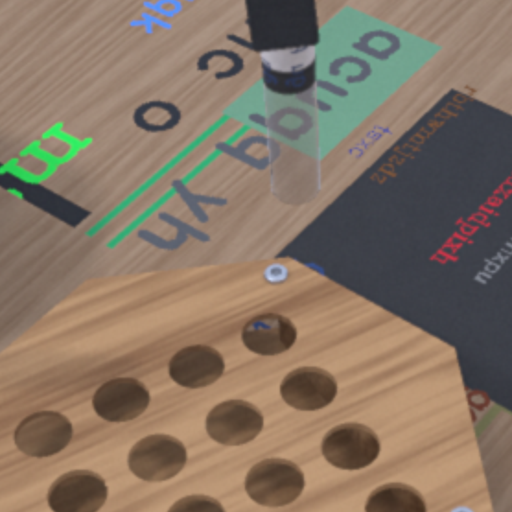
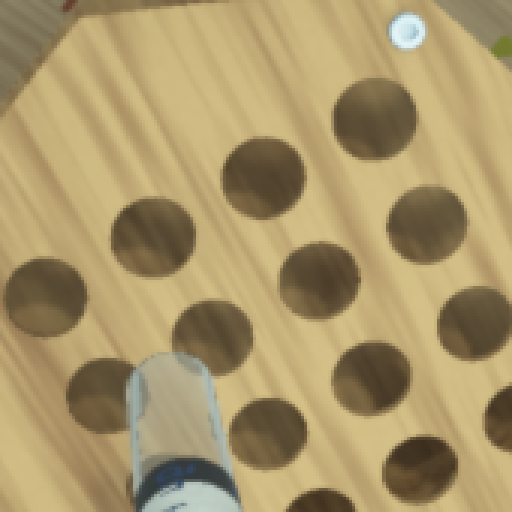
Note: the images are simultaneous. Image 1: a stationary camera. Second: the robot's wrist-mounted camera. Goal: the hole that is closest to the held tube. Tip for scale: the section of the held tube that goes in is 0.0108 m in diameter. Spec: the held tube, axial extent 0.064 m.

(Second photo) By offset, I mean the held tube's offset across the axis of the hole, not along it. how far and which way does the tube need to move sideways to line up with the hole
1 mm right

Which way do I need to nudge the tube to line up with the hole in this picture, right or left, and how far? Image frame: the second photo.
Right, 1 mm

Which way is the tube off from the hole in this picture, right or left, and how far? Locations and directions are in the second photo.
Left, 1 mm
